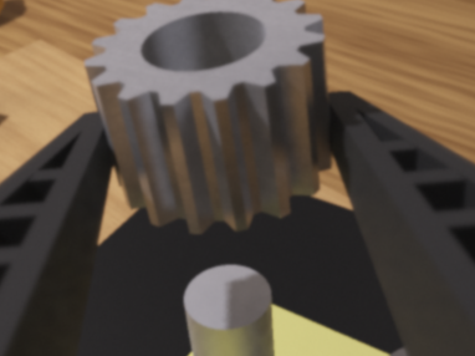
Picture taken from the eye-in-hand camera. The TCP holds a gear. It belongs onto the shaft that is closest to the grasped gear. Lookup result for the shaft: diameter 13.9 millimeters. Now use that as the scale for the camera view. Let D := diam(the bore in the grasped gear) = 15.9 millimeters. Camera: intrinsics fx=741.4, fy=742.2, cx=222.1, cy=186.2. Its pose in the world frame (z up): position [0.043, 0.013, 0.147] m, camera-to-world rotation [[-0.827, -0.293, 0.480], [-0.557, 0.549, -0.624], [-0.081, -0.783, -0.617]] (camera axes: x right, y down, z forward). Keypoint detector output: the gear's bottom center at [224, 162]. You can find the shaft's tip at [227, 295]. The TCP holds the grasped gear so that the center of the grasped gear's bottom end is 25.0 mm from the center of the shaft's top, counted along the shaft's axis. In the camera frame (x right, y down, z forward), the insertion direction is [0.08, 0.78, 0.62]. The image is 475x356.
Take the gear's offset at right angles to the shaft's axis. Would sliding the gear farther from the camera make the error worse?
Yes

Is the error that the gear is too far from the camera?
Yes

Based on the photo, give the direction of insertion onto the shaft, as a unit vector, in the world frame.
[0.00, 0.00, -1.00]

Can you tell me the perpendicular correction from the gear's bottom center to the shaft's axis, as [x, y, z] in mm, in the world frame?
[0.3, 2.3, 0.0]

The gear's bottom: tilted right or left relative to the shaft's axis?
right

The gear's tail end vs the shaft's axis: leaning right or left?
left

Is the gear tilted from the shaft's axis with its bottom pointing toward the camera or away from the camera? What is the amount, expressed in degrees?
toward, 0.9°

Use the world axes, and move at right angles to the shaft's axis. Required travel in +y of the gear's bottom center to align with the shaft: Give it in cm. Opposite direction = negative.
0.23

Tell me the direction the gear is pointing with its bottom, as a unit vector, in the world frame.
[-0.06, -0.02, -1.00]
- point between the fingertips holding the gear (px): [218, 120]
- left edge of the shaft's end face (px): [184, 300]
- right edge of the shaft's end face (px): [270, 291]
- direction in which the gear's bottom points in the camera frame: [0.14, 0.78, 0.60]
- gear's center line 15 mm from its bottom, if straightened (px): [215, 67]
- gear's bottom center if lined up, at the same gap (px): [213, 170]
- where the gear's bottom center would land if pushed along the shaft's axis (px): [237, 287]
